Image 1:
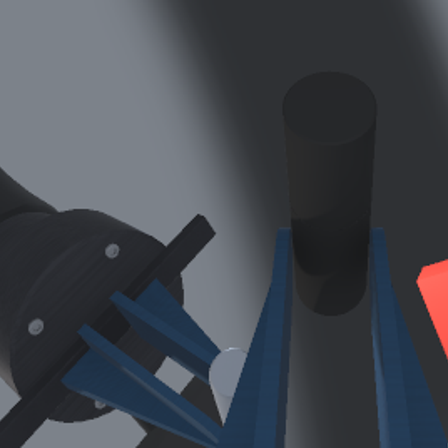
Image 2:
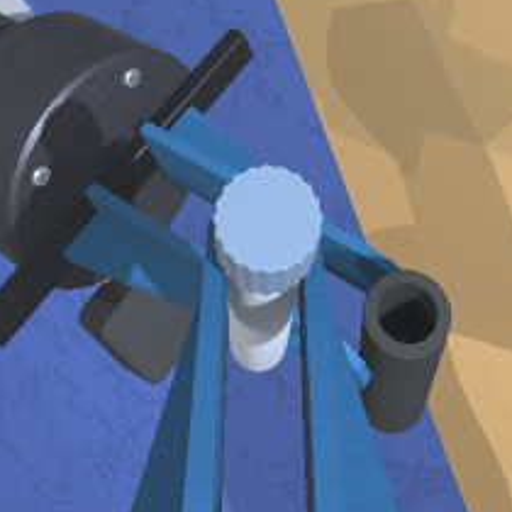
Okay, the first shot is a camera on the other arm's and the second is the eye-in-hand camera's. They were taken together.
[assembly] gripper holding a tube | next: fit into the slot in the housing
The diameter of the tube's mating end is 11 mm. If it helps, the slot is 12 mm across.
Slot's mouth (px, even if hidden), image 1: (331, 281)
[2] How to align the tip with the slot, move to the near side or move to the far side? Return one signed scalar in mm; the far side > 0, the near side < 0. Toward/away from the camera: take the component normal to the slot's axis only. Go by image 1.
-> +16.2
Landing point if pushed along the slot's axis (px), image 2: (259, 347)
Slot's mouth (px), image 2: (407, 312)
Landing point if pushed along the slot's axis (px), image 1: (230, 365)
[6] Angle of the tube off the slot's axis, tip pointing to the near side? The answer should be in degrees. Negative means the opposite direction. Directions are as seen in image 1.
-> +6
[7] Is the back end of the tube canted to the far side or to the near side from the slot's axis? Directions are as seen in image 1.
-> Far side
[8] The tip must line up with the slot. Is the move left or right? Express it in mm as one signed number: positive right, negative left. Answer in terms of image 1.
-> +25.5
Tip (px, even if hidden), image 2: (258, 341)
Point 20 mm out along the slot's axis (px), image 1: (331, 317)
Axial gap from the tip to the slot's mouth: 3.7 mm
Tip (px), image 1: (232, 372)
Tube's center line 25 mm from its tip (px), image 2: (260, 315)
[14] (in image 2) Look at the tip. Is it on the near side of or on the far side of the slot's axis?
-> Near side
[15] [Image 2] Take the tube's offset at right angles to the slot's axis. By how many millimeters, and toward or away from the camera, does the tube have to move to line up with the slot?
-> 8.3 mm away from the camera.
